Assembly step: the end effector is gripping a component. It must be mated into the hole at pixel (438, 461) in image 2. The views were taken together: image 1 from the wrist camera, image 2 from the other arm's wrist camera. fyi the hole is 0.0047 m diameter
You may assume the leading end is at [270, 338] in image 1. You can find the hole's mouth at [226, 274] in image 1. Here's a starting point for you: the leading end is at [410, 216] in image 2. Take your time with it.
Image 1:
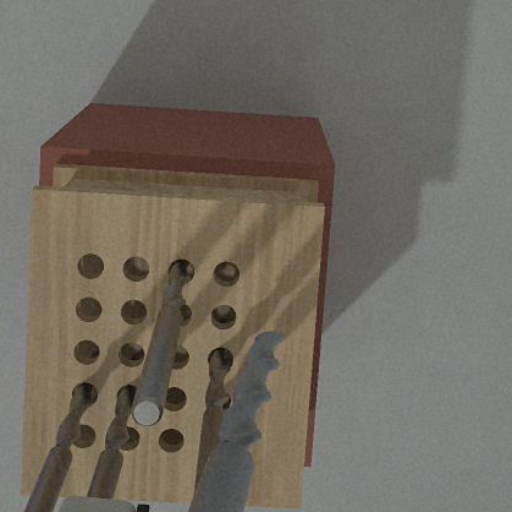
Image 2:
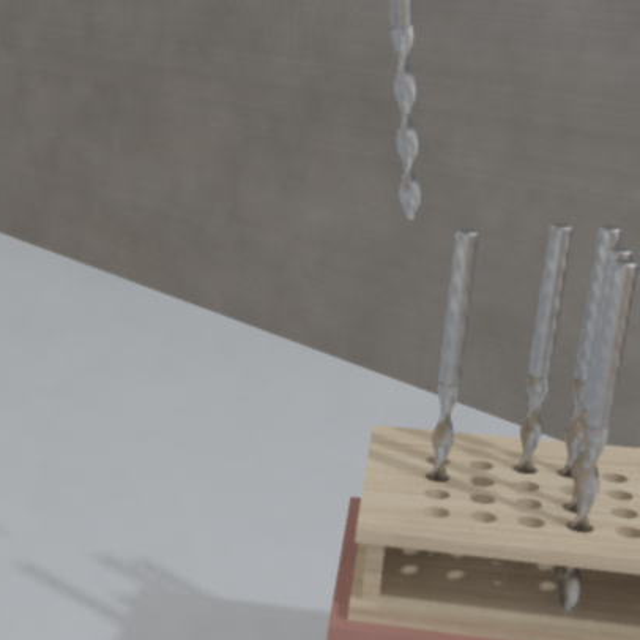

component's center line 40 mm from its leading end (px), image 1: [221, 494]
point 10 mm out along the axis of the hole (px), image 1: [224, 296]
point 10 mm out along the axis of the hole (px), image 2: [444, 413]
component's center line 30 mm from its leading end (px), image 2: [403, 53]
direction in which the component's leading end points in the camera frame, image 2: [0.18, 0.87, 0.46]
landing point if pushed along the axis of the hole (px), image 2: [387, 443]
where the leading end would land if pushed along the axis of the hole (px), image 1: [266, 222]
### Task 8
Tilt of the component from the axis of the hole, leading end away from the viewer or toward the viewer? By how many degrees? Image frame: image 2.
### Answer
away, 7°
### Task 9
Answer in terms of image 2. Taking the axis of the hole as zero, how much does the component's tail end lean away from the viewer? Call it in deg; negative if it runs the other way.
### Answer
-7
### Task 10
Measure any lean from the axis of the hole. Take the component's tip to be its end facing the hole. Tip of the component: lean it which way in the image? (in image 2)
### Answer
Left
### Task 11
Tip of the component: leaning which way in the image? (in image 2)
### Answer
Right
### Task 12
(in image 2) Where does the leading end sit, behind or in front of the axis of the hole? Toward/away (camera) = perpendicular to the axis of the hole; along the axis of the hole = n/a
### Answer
behind
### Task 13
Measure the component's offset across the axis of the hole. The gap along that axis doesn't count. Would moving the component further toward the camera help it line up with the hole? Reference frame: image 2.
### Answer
Yes
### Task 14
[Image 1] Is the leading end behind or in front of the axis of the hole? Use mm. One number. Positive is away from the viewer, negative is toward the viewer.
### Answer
-10
